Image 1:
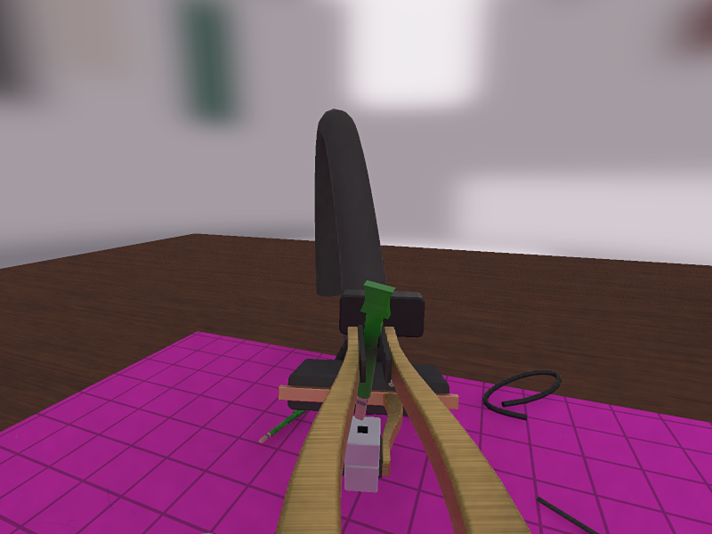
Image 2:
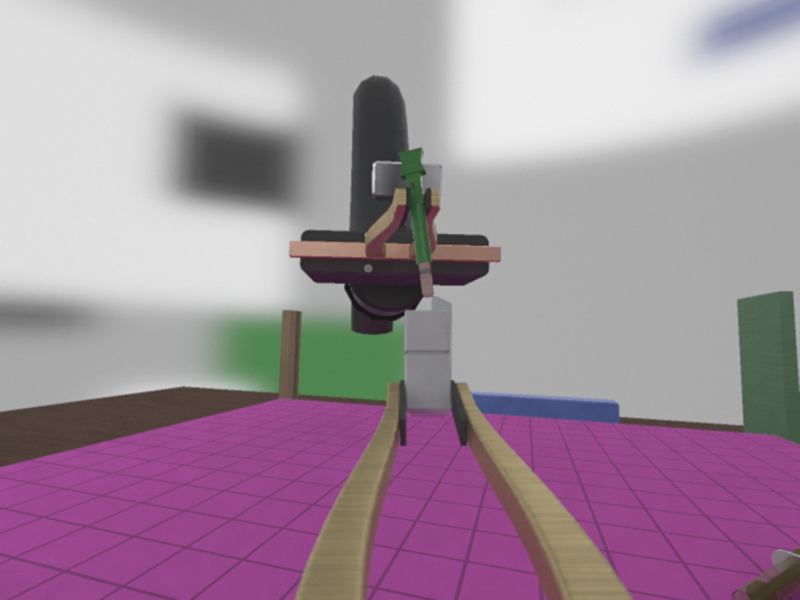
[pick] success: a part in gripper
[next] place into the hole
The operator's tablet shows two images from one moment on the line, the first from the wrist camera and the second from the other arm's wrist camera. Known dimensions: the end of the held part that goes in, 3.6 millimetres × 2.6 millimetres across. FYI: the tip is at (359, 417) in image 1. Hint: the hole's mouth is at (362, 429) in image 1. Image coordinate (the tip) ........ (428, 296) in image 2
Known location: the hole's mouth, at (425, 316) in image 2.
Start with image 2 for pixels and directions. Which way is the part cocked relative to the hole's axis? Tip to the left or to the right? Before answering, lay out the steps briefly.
Tip at (428, 296)
50 mm back along its center line: (413, 172)
If it were straight, that would be at (425, 176)
The difference has a component of 12.2 px to the left
At about 2.6 px/mm, that's 12.2 / 2.6 = 4.7 mm
Its tail end leans asin(4.7 / 50) = 5° that way, so its tip points to the right
=> Right

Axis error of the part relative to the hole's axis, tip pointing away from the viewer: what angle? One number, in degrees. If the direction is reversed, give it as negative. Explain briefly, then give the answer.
Tip at (428, 296)
50 mm back along its center line: (413, 172)
If it were straight, that would be at (425, 176)
The difference has a component of 5.7 px toward the viewer
At about 1.64 px/mm, that's 5.7 / 1.64 = 3.5 mm
Its tail end leans asin(3.5 / 50) = 4° that way, so its tip points away from the viewer
=> +4

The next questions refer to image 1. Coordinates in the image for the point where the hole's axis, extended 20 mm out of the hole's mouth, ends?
(363, 394)

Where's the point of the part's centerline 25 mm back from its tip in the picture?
(367, 367)

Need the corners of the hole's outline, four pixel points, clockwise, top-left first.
(358, 426), (367, 426), (367, 433), (357, 432)

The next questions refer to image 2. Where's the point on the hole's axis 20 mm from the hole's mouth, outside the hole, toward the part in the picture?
(424, 262)

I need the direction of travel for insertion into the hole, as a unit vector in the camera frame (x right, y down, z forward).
[0.00, 0.94, -0.35]

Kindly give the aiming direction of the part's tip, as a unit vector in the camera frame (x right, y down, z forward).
[0.10, 0.95, -0.28]

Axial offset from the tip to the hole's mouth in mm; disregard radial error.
7.1 mm

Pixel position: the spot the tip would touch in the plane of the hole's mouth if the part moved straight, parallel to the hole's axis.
(429, 316)

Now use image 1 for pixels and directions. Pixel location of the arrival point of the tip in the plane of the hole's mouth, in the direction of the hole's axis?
(359, 429)
